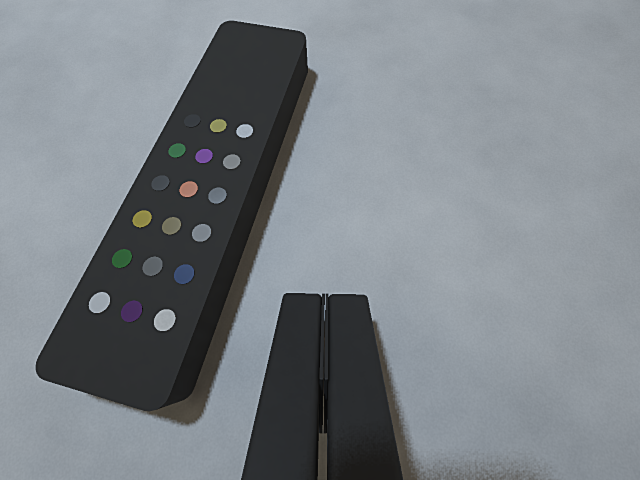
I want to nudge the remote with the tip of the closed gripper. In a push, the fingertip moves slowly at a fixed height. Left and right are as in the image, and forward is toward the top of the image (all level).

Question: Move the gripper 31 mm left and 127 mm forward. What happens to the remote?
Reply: It slides, and turns counterclockwise by about 15° (seen from above).
